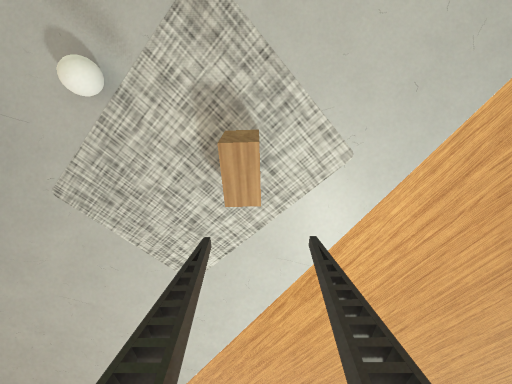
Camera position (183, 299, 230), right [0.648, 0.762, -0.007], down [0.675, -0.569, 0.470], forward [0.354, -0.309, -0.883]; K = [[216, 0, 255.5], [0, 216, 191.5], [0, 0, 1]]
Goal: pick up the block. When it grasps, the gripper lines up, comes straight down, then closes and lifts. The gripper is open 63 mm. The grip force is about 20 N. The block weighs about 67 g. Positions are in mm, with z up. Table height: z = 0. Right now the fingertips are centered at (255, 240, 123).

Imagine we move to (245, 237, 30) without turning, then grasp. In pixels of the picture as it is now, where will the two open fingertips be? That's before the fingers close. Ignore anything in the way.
(219, 174) and (281, 173)

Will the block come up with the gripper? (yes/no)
yes

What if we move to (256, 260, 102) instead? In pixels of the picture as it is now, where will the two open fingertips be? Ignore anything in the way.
(237, 208) and (327, 207)

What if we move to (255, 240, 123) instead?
(210, 242) and (309, 241)

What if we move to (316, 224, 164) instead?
(252, 362) and (358, 362)

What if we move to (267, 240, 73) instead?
(231, 211) and (304, 210)

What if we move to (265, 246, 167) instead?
(217, 311) and (353, 310)

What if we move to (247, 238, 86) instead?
(211, 204) and (292, 203)

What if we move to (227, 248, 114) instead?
(189, 198) and (291, 197)

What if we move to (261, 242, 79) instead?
(228, 208) and (304, 207)
